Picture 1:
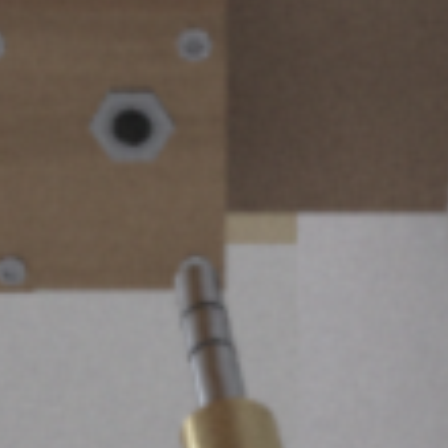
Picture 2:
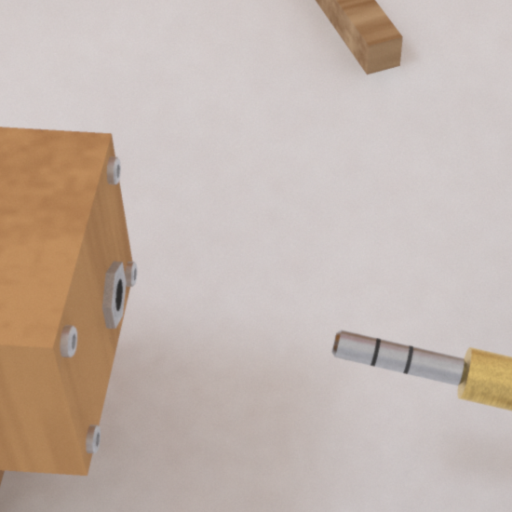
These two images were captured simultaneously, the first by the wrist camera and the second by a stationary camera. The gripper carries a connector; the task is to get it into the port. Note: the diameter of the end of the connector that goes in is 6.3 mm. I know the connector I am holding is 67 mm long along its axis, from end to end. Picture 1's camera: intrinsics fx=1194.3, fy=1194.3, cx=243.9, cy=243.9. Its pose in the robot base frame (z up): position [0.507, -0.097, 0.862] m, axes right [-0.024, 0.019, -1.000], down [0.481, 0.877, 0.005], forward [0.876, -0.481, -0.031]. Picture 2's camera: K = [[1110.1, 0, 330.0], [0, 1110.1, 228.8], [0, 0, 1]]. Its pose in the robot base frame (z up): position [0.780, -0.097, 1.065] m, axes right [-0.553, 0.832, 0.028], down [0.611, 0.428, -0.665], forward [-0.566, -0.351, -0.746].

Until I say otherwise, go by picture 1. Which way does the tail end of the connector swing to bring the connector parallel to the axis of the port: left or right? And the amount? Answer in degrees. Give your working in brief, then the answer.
Tip at x=196, y=278
30 mm back along its center line: x=228, y=433
If it were straight, that would be at x=194, y=415
The difference has a component of 36.0 px right
At about 8.44 px/mm, that's 36.0 / 8.44 = 4.3 mm
Its tail end leans asin(4.3 / 30) = 8° that way, so its tip points left
Final answer: left, 8°
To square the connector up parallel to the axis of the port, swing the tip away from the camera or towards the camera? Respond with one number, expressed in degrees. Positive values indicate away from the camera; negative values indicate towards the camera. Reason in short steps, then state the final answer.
If it were straight, the connector would be seen about 33° from end-on
It's seen about 39° from end-on
Its tail end leans 39 - 33 = 6° away from the camera, so its tip points towards the camera
Final answer: 6
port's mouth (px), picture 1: x=131, y=127
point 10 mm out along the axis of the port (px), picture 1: x=128, y=153
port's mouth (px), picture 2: x=118, y=295
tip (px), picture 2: x=333, y=342
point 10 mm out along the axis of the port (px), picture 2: x=164, y=297
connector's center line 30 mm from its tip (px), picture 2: x=464, y=372
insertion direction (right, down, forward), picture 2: [-1.00, -0.06, 0.02]
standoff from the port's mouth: 47.1 mm
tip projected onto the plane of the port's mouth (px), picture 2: x=124, y=329
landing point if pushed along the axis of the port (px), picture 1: x=197, y=131
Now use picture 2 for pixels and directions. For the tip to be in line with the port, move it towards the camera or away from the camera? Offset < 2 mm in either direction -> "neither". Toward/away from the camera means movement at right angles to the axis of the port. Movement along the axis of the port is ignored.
towards
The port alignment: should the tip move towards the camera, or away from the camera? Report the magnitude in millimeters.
towards, 8.6 mm
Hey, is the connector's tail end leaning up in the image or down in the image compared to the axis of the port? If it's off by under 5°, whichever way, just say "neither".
down
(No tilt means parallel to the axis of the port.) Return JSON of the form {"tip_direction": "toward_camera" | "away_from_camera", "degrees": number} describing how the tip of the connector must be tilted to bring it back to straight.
{"tip_direction": "away_from_camera", "degrees": 3}
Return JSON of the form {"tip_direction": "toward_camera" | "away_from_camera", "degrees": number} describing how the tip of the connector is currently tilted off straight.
{"tip_direction": "toward_camera", "degrees": 3}
